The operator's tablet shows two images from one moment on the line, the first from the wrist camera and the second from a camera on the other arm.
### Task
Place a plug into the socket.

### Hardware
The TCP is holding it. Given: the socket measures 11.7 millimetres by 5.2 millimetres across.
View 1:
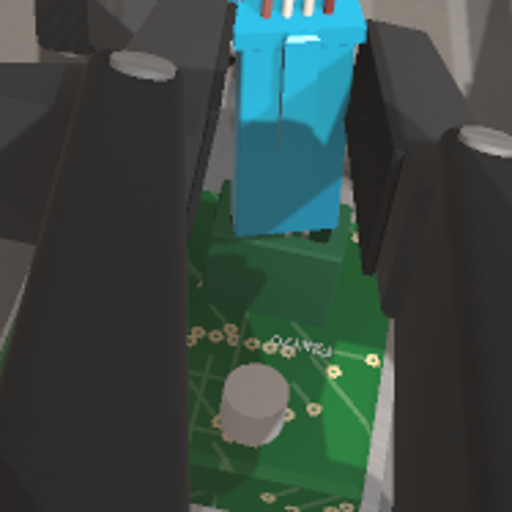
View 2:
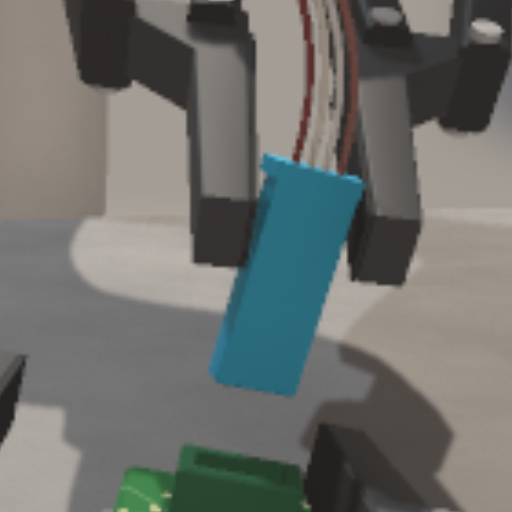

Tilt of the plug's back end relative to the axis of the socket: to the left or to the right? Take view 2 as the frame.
right

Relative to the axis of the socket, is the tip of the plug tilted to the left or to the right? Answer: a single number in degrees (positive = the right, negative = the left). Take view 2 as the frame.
-5

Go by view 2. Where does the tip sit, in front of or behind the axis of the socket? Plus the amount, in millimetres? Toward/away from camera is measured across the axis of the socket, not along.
behind, 8 mm

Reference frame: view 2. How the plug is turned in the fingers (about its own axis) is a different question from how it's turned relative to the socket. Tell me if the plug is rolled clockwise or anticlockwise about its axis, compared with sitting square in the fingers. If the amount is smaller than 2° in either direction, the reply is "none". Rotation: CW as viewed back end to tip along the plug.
anticlockwise

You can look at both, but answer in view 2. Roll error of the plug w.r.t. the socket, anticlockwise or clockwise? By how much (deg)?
anticlockwise, 19°

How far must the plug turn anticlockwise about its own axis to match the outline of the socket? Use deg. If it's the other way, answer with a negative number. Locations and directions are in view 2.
-19

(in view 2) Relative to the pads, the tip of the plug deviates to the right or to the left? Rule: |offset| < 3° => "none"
left

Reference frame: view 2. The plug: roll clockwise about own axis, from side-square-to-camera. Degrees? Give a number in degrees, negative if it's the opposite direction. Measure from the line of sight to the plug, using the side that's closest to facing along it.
-23

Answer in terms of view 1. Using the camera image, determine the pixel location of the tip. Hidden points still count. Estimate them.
(284, 218)

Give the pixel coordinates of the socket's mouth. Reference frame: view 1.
(282, 217)

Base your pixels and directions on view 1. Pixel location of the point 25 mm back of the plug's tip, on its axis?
(295, 40)

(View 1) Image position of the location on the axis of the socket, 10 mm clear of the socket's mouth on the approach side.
(294, 156)

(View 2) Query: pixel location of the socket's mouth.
(241, 466)

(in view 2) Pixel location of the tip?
(250, 385)

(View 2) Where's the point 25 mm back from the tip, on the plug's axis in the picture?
(309, 195)

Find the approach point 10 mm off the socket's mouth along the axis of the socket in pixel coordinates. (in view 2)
(257, 390)

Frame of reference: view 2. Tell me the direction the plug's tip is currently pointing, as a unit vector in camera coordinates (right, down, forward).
[-0.27, 0.92, 0.29]

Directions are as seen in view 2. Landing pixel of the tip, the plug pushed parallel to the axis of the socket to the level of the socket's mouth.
(238, 444)

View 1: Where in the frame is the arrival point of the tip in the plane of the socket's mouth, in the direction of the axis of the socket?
(274, 268)
